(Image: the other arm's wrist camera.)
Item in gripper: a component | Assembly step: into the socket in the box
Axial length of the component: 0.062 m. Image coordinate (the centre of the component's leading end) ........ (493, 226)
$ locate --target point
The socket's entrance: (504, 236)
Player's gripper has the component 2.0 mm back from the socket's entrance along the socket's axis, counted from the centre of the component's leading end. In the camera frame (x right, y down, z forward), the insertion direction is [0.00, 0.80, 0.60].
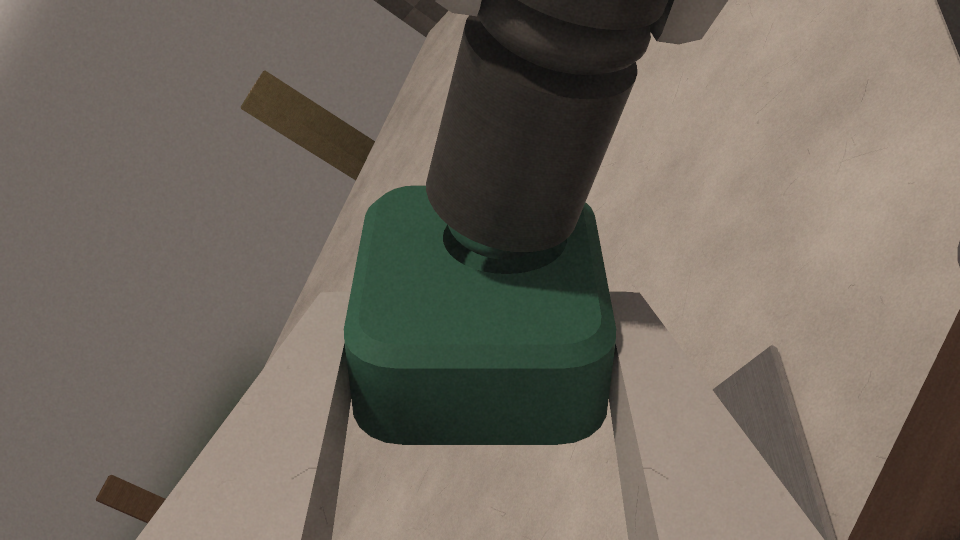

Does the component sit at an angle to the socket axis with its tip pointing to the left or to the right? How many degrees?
14 degrees left

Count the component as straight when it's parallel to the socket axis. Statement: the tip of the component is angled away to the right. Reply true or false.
false

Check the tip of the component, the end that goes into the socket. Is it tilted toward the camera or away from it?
Away from it

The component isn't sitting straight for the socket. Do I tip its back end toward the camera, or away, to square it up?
Away

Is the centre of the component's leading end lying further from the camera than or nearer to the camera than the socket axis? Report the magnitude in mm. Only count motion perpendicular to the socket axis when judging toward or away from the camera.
0.2 mm nearer

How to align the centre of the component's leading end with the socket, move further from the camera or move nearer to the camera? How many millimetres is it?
0.2 mm further
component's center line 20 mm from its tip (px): (527, 121)
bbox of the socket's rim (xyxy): [443, 203, 566, 273]
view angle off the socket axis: 55 degrees
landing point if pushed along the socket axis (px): (493, 237)
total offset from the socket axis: 1.9 mm
